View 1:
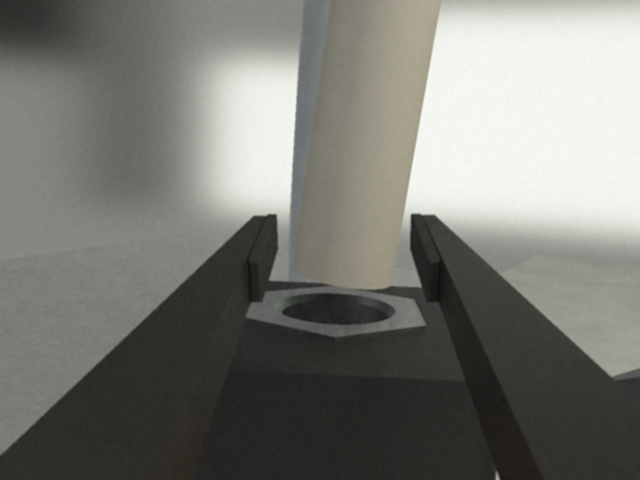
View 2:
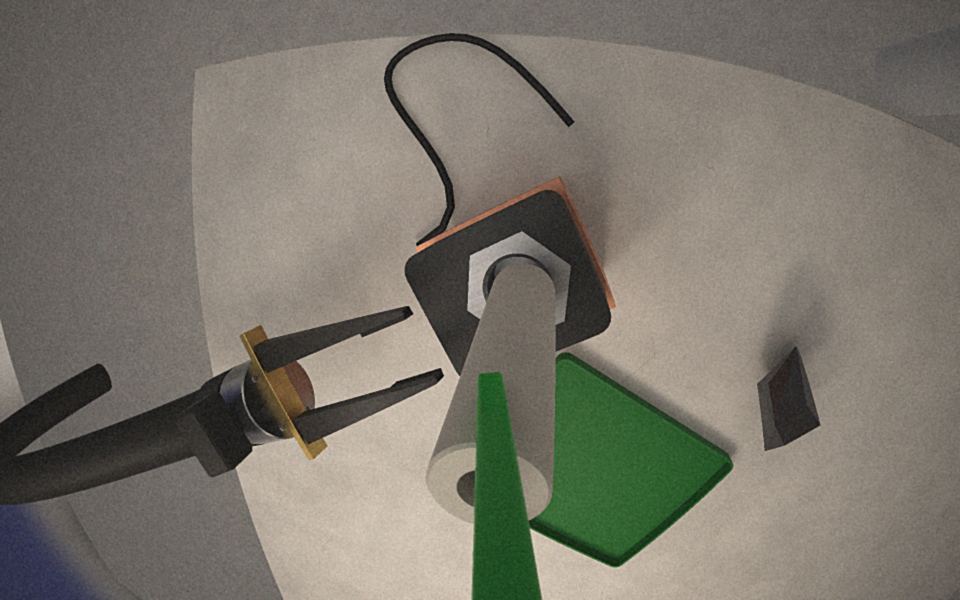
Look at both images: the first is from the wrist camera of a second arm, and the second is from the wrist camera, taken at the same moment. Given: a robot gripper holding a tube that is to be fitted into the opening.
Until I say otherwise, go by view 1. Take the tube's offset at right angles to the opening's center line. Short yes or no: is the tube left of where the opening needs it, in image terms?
No
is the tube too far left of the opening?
no
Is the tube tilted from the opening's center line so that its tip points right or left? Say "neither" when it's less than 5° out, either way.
left
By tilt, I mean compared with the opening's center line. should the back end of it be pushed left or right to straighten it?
left
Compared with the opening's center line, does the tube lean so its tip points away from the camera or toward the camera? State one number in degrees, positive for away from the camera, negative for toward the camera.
1
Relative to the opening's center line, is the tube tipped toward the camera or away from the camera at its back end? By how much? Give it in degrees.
1° toward
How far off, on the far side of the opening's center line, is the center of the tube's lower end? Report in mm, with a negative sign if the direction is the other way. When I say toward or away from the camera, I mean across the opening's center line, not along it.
3.4
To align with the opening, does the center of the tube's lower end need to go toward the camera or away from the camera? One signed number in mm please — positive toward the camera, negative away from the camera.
3.4
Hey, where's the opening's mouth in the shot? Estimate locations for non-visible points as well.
(335, 307)
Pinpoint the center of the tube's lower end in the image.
(341, 274)
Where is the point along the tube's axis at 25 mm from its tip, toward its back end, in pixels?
(355, 190)
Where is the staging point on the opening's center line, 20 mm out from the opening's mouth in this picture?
(338, 238)
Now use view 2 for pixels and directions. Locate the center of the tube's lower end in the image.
(523, 293)
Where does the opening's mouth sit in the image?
(517, 288)
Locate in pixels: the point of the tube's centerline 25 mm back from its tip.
(519, 316)
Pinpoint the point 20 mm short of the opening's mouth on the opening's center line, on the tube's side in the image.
(512, 300)
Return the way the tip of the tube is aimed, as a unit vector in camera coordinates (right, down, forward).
[0.15, -0.39, 0.91]
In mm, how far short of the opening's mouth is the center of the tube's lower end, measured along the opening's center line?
8.9 mm
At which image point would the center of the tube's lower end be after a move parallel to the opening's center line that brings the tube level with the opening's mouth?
(525, 288)
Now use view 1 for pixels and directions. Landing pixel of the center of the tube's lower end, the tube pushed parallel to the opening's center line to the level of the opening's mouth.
(339, 304)
